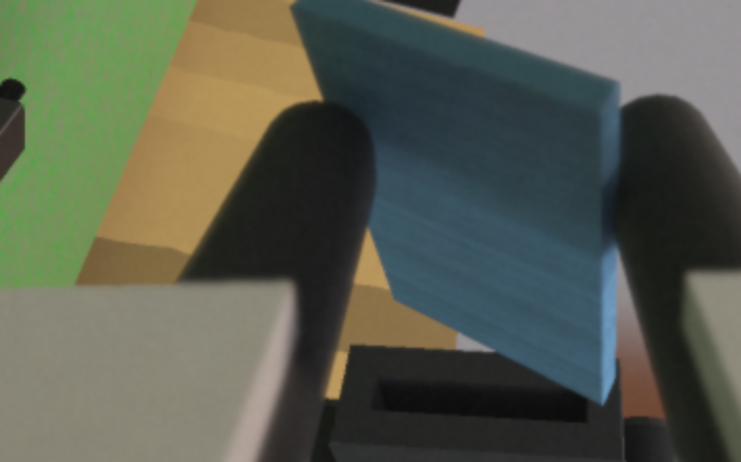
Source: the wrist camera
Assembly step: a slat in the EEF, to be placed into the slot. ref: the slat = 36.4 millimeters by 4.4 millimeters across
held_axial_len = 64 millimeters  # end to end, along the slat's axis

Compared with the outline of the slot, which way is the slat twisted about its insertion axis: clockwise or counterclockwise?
It's twisted clockwise.

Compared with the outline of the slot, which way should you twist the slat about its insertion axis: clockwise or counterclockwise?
Twist it counterclockwise.

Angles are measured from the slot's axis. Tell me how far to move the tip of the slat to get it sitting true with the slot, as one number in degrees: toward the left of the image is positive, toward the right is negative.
3.4°

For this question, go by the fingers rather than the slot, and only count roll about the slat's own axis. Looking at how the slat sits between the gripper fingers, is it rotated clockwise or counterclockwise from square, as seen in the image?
Clockwise

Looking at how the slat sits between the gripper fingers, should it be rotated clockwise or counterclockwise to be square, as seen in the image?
Counterclockwise

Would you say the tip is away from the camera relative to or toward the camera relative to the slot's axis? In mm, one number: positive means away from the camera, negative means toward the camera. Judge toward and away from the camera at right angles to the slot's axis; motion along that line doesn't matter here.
-1

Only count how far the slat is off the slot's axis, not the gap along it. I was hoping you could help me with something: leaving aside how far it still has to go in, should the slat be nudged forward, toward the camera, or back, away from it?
back

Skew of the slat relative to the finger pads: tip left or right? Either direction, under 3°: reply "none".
Right
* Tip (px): [499, 337]
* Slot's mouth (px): [479, 399]
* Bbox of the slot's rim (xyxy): [369, 377, 588, 423]
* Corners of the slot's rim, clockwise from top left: [375, 377], [587, 389], [588, 423], [369, 410]
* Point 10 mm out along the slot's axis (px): [476, 374]
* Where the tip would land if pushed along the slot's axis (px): [503, 404]
